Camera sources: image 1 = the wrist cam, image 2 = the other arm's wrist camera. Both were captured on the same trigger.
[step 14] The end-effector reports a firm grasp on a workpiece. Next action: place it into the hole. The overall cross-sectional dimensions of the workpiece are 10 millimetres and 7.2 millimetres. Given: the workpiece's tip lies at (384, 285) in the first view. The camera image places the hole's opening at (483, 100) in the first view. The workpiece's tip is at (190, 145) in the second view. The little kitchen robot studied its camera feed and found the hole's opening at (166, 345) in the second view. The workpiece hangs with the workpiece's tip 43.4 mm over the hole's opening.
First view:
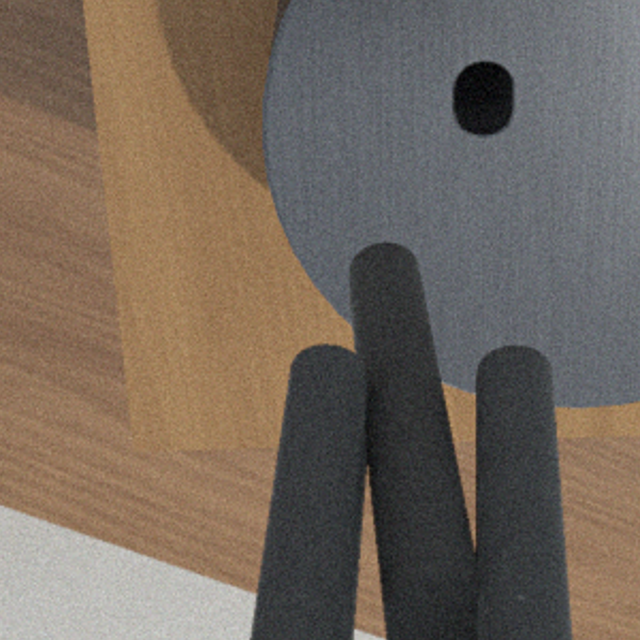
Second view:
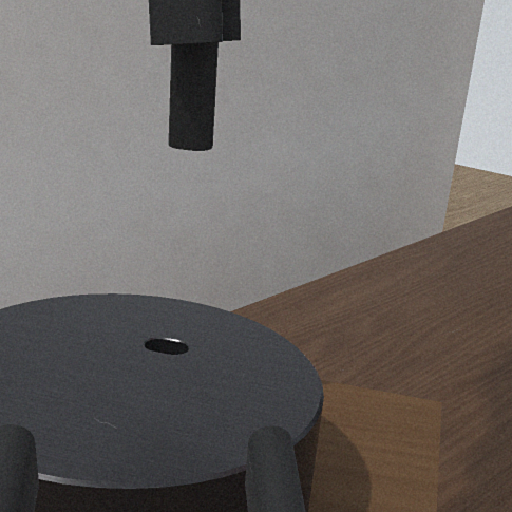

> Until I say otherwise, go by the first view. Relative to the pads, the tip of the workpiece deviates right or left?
Left
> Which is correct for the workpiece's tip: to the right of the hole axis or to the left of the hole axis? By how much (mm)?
13.2 mm left
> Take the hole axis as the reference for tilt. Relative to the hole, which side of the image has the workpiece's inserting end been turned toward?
Left
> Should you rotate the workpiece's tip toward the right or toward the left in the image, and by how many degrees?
Toward the right, 4°
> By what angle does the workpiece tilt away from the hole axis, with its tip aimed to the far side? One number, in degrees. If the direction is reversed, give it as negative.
0
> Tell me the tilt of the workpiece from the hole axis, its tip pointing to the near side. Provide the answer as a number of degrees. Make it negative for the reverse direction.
0
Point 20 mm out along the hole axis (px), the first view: (496, 170)
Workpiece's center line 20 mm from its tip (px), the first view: (402, 401)
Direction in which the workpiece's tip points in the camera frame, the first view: [-0.12, -0.43, 0.90]
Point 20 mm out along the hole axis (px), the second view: (171, 263)
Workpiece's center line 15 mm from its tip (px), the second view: (193, 77)
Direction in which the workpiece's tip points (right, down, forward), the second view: [-0.03, 0.89, 0.45]
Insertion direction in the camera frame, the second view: [-0.05, 0.92, 0.39]
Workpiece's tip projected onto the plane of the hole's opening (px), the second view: (179, 323)
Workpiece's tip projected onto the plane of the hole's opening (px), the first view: (380, 108)
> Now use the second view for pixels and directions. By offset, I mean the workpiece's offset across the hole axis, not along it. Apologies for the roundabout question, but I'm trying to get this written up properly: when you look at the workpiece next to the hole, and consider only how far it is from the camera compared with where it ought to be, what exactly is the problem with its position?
It's too far from the camera
